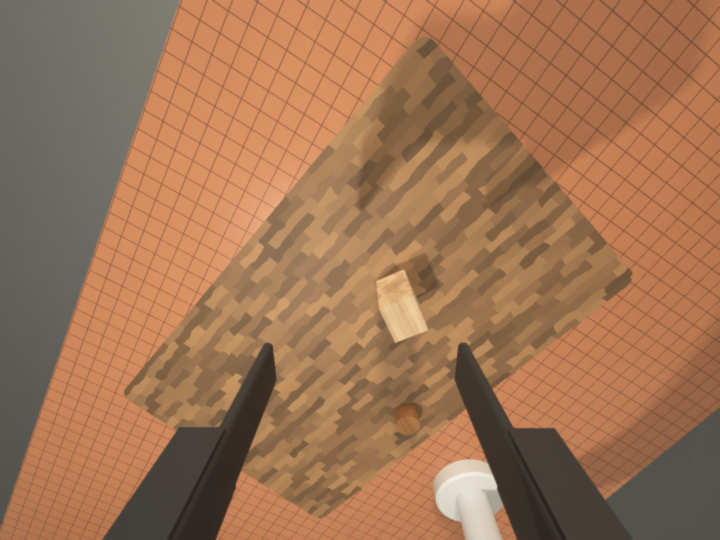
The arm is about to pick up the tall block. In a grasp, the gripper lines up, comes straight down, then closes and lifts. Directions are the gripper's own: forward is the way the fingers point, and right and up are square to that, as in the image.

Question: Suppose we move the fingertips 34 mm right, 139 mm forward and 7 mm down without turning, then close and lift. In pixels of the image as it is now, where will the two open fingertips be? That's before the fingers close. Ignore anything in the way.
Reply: (352, 277) and (451, 276)

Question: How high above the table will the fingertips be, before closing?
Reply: 40 mm

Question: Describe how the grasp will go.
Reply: It slips out as the fingers close.
